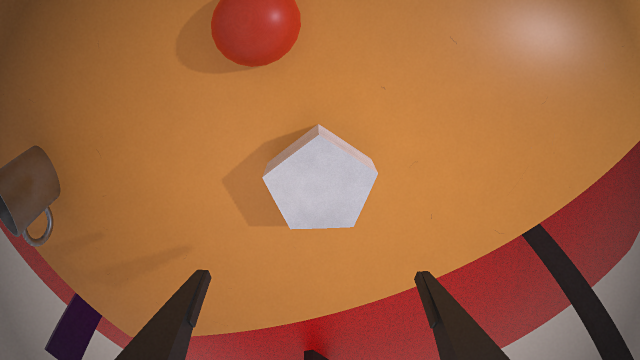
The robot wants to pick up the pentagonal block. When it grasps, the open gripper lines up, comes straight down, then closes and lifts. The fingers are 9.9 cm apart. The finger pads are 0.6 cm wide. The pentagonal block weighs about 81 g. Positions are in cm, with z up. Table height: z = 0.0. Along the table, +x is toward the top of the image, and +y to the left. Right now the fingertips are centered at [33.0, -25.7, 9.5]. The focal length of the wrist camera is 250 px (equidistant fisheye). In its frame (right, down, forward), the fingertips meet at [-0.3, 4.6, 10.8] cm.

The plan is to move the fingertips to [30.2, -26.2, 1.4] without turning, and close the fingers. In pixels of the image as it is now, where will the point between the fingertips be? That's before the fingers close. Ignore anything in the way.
[320, 217]

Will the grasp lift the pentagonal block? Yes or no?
Yes

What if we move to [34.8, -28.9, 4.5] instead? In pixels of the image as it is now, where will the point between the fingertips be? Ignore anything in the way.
[368, 187]

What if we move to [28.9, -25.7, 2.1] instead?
[314, 235]
